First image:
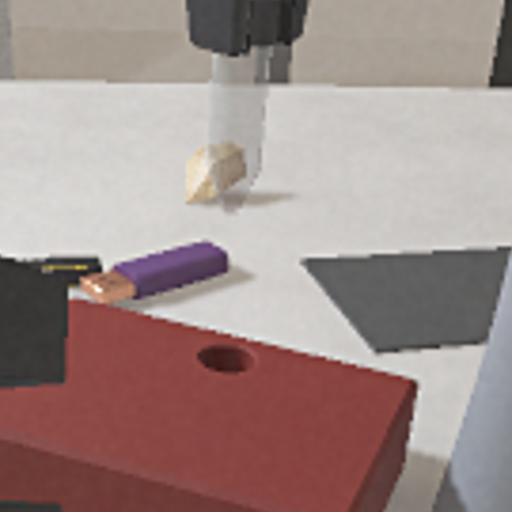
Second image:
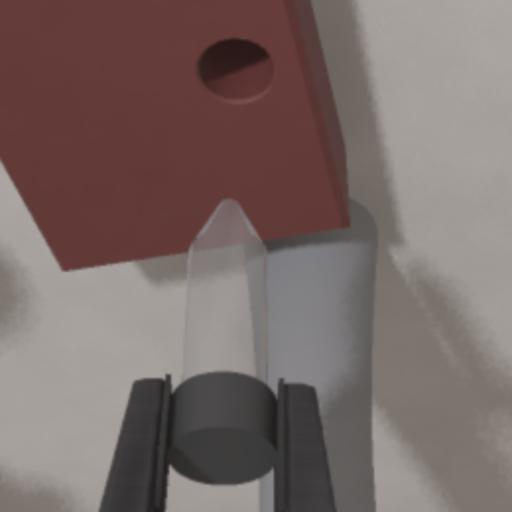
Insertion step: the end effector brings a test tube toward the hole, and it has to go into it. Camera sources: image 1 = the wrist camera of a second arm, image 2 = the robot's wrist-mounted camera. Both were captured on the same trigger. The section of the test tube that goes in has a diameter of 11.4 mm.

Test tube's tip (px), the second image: [229, 205]
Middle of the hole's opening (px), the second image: [236, 71]
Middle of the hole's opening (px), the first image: [227, 357]
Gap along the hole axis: 35.5 mm

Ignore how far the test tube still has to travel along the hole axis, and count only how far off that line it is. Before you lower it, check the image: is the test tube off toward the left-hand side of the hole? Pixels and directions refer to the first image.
Yes
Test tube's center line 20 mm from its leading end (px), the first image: [236, 120]
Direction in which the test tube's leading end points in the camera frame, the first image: [-0.11, 0.82, 0.56]

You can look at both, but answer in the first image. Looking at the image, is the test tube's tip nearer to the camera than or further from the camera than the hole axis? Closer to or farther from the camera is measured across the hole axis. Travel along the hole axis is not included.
Further
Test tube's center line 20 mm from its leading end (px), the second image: [226, 306]
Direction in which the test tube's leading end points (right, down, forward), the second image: [0.00, -0.74, 0.67]
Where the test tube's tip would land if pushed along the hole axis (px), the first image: [222, 355]
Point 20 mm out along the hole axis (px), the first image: [232, 280]
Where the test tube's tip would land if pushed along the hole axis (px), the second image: [236, 64]

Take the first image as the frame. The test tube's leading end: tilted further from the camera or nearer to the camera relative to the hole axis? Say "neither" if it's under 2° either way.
neither
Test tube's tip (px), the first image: [230, 212]

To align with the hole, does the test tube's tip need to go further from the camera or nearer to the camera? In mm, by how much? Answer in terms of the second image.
1.6 mm further
